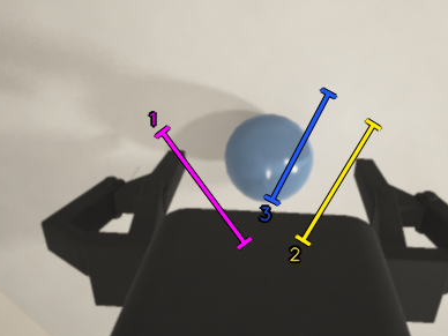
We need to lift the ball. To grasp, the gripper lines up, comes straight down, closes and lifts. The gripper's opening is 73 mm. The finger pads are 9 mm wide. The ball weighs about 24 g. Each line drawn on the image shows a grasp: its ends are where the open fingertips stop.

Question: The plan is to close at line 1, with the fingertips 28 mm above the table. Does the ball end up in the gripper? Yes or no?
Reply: No
